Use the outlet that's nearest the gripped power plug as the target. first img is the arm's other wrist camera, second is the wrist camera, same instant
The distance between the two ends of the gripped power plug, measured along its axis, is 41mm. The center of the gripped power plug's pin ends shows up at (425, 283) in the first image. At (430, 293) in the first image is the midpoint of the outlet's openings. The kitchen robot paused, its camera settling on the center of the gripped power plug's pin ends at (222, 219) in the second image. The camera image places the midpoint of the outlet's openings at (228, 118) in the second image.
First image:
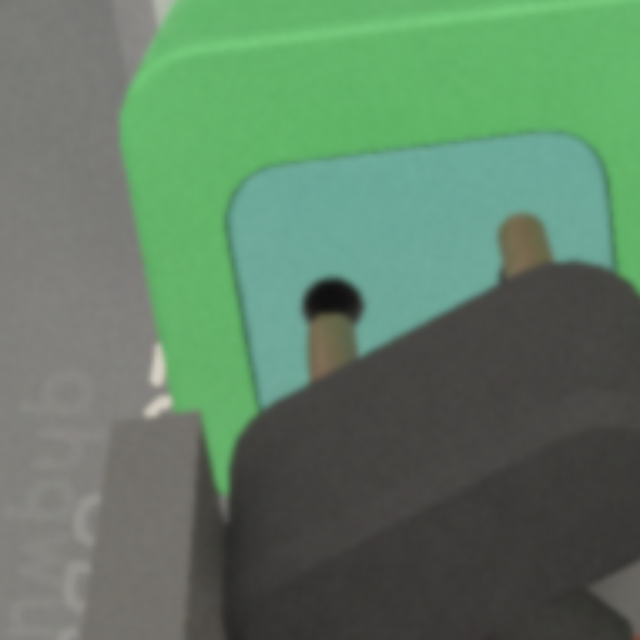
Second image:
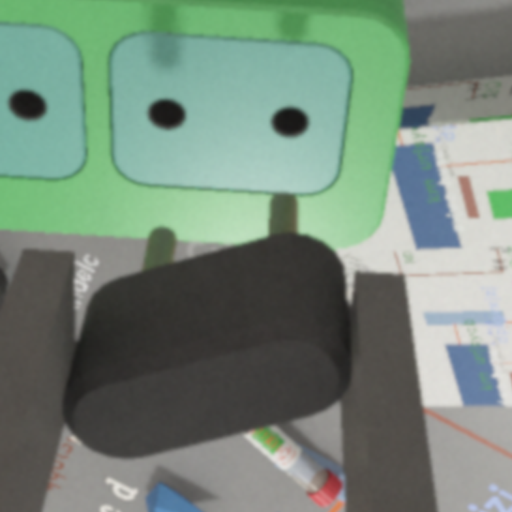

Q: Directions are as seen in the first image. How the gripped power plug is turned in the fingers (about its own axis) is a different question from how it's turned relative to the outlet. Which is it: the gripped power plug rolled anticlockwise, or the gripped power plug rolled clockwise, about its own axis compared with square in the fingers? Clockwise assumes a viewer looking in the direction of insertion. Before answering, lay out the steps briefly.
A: Across its leading end, its midline runs from (311, 343) to (542, 221)
Square in the fingers, that would run from (292, 301) to (556, 265)
So it's rolled about 23° anticlockwise
Final answer: Anticlockwise
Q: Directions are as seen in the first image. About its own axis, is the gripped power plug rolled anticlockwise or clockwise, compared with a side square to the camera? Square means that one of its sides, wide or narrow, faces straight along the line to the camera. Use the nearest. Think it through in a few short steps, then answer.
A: Across its leading end, its midline runs from (311, 343) to (542, 221)
Square to the camera, that would run from (292, 301) to (556, 265)
So it's rolled about 23° anticlockwise
Final answer: Anticlockwise
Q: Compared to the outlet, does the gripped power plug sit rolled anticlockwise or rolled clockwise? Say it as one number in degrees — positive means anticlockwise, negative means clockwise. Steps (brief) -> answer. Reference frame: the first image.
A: Across its leading end, its midline runs from (311, 343) to (542, 221)
Matched to the outlet, that would run from (292, 301) to (556, 265)
So it's rolled about 23° anticlockwise
Final answer: 23
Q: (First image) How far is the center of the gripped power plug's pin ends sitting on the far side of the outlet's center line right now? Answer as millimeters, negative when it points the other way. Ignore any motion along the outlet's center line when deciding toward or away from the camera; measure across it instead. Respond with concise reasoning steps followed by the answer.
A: The first image: leading end at (425, 283), outlet at (430, 293)
The second image: leading end at (222, 219), outlet at (228, 118)
Let g be the gap along the axis, d the offset away from the first image's camera, and s the offset to the right in the first image
s ≈ -0.4 mm
In the first image it looks -0.9 mm out along the axis: 0.33 g + 0.94 d = -0.9
In the second image it looks 14.9 mm out along the axis: 0.59 g - 0.81 d + 0.01 s = 14.9
Solving: g = 16.2 mm, d = -6.6 mm
Final answer: -6.6
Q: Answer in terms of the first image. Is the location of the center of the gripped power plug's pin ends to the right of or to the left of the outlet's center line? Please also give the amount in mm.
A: 0.4 mm left
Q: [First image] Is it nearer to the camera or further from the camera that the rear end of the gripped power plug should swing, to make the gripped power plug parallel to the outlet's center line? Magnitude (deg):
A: 10 degrees nearer
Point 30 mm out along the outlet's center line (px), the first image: (445, 413)
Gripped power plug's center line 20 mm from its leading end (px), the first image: (442, 404)
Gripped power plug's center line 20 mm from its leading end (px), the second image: (214, 298)
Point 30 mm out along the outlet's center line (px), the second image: (217, 250)
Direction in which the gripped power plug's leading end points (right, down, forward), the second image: [0.02, -0.52, 0.85]
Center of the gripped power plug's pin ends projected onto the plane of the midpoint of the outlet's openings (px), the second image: (228, 152)
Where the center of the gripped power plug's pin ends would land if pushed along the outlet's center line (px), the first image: (419, 228)
